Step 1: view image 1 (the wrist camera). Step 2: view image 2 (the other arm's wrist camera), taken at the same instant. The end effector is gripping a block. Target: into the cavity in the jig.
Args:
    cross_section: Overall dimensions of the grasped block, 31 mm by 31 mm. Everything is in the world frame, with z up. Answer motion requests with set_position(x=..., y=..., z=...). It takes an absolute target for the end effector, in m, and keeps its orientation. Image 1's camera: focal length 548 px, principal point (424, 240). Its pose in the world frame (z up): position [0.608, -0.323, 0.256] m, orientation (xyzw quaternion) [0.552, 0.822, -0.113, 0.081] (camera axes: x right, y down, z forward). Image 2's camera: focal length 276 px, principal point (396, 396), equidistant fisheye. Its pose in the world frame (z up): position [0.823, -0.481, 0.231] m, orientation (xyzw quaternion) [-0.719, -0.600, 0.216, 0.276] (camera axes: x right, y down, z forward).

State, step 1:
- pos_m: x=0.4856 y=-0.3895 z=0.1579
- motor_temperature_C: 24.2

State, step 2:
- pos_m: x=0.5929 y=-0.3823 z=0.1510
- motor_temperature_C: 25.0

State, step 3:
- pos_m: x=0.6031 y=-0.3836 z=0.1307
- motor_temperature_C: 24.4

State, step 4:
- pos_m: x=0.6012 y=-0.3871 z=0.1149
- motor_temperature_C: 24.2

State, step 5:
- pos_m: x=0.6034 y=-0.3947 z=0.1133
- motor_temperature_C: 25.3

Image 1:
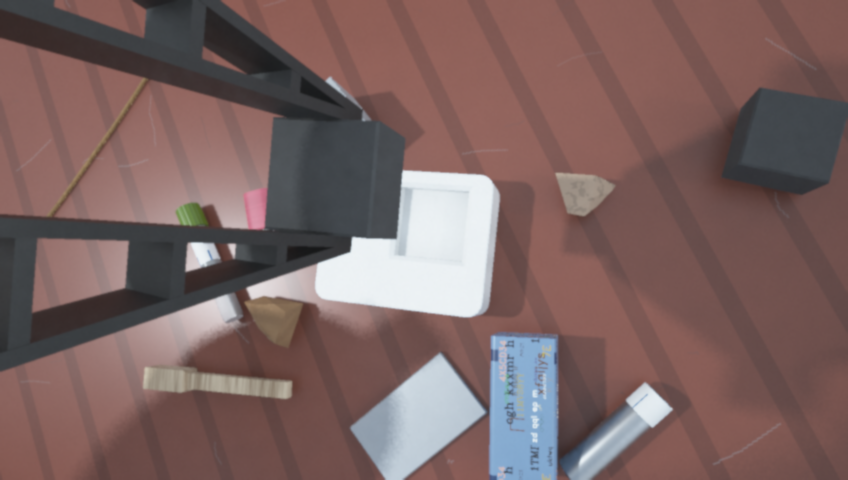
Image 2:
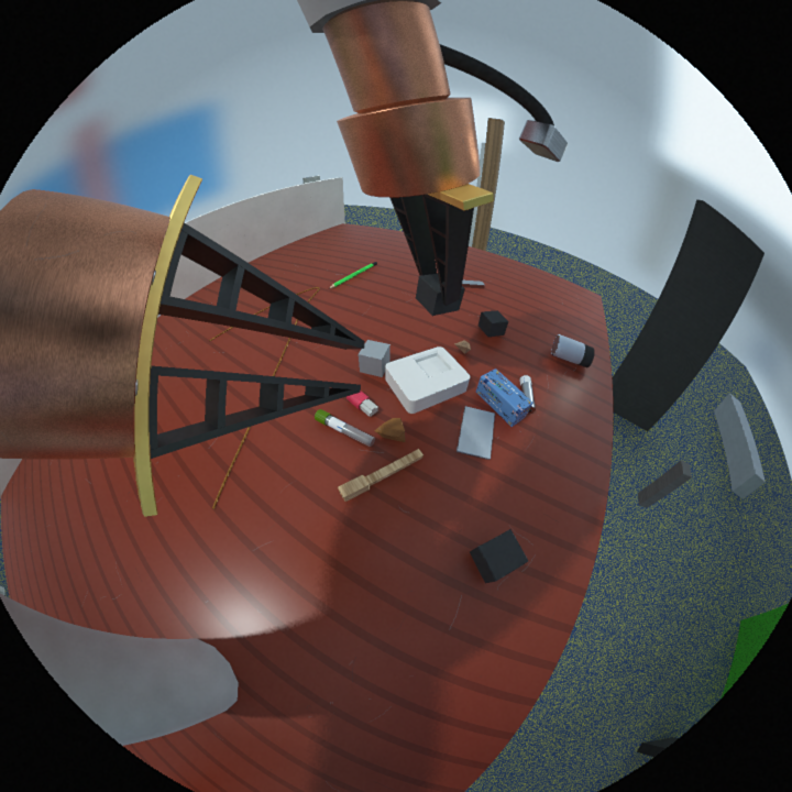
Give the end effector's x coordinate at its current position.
0.6034

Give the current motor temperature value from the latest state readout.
25.3 C

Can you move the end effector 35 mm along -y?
set_position(x=0.6034, y=-0.4297, z=0.1133)
